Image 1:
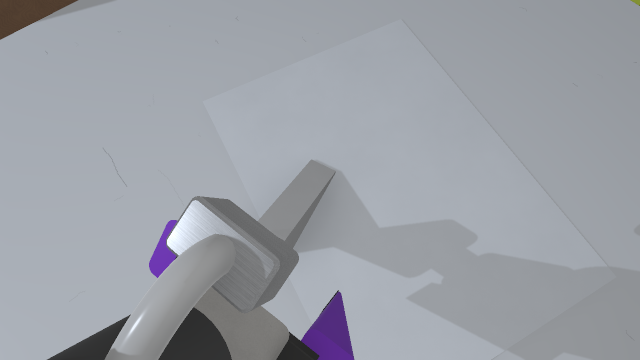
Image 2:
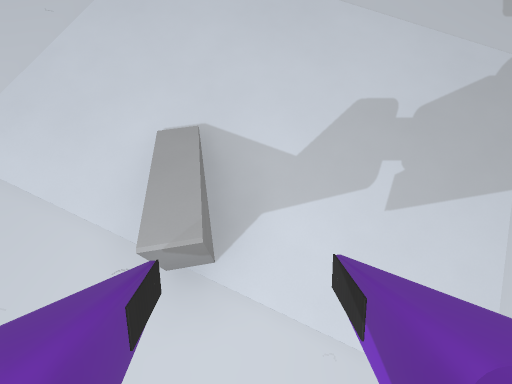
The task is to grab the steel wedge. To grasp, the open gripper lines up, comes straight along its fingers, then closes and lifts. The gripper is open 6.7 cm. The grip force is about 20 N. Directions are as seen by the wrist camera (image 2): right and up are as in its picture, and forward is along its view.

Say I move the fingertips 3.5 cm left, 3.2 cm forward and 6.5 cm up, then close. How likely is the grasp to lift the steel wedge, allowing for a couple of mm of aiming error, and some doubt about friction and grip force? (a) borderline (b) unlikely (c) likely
b

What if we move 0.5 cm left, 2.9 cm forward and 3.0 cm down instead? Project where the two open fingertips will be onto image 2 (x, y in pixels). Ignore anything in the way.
[168, 322] and [307, 317]

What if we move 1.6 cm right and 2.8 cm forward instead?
[213, 260] and [351, 255]
